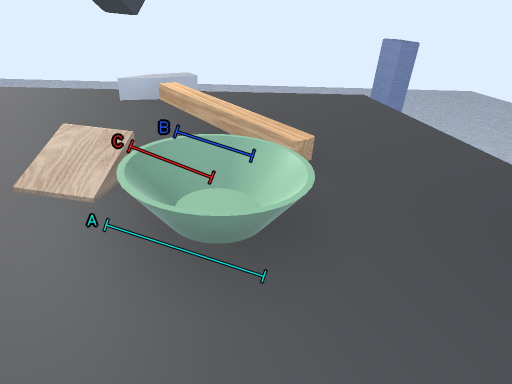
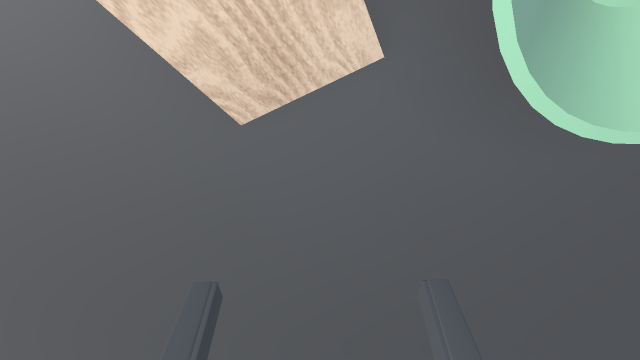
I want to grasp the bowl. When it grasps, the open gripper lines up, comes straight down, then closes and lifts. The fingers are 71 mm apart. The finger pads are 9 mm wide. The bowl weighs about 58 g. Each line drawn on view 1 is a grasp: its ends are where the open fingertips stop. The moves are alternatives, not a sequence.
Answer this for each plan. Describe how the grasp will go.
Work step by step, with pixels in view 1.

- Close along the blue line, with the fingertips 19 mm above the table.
Open fingertips: (176, 131) and (252, 155)
Way in: a finger hits the bowl at (257, 139).
Answer: A finger hits the bowl on the way in.

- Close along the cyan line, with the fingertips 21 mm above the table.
Open fingertips: (106, 224) and (263, 276)
Way in: clear.
Between the pads: nothing. They close 4 mm to the side of it.
Answer: The fingers miss it, and close on air.
